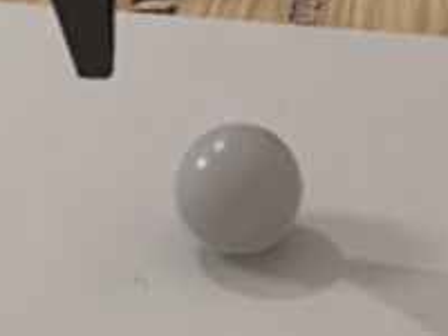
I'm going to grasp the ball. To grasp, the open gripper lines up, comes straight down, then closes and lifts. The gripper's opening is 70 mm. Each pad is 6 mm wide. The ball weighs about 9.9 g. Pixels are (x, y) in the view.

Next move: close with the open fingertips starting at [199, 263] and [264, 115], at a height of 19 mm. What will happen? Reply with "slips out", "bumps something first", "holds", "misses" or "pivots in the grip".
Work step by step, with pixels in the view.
Way in: clear.
The fingers overlap it by 13 mm from their tips.
Width at the pads: 30 mm
Once gripped, the pads press on it about 10° from head-on.
Weight: about 9.9 g
Center of mass: [237, 187], 0 mm horizontally from the middle of where it's gripped
The pads can hold that.
Answer: holds
